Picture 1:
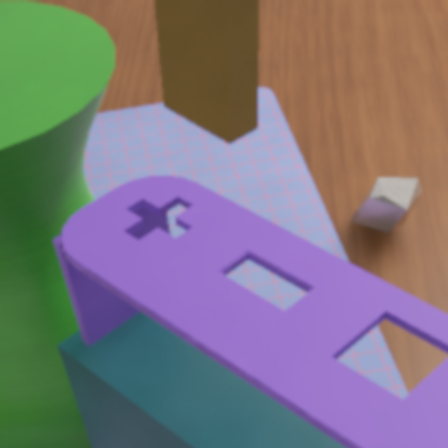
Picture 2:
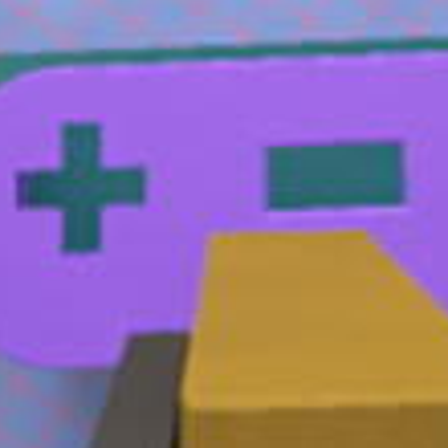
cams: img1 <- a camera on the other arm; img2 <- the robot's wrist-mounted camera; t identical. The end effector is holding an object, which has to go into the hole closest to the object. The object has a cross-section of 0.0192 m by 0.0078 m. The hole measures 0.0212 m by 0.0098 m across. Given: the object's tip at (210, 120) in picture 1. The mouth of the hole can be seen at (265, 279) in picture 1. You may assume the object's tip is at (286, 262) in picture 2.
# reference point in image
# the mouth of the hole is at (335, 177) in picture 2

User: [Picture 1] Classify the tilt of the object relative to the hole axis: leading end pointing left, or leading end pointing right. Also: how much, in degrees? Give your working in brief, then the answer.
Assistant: Leading end at (210, 120)
10 mm back along its center line: (208, 69)
If it were straight, that would be at (205, 69)
The difference has a component of 2.7 px right
At about 5.27 px/mm, that's 2.7 / 5.27 = 0.5 mm
Its rear end leans asin(0.5 / 10) = 3° that way, so its leading end points left
Answer: left, 3 degrees
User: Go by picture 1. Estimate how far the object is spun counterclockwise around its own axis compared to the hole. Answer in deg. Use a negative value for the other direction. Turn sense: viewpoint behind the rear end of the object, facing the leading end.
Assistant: -2
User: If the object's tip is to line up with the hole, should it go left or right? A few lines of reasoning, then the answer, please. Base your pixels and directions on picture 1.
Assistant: Leading end at (210, 120), hole at (265, 279)
Gap along the axis ≈ 40.1 mm
Pushed straight in, it lands at (224, 280)
Its miss has a component of 40.9 px left
Scale that way ≈ 4.14 px/mm
Offset = 40.9 / 4.14 = 9.9 mm
Answer: right
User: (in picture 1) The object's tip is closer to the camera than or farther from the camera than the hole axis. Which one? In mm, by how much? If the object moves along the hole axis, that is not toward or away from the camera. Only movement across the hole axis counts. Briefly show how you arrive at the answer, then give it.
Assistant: Leading end at (210, 120), hole at (265, 279)
Gap along the axis ≈ 40.1 mm
Pushed straight in, it lands at (224, 280)
Its miss has a component of 1.6 px farther from the camera
Scale that way ≈ 2.7 px/mm
Offset = 1.6 / 2.7 = 0.6 mm
Answer: farther, 0.6 mm
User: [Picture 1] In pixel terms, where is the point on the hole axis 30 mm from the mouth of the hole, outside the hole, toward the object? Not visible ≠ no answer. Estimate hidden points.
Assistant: (261, 164)
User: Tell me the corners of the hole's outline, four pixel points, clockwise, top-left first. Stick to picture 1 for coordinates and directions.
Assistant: (220, 271), (248, 251), (312, 287), (284, 309)
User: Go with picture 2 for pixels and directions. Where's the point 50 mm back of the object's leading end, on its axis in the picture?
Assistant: (305, 320)
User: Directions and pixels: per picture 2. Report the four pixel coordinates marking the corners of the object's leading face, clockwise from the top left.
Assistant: (214, 236), (357, 233), (358, 287), (214, 291)
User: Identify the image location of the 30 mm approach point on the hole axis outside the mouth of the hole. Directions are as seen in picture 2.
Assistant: (340, 196)
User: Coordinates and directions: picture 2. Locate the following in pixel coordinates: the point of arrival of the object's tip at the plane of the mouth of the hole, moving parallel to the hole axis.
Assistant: (289, 225)
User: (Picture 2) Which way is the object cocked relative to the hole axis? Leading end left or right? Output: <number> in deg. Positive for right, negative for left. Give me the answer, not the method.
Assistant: -3
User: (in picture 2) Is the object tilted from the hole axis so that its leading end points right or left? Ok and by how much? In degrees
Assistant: left, 3 degrees
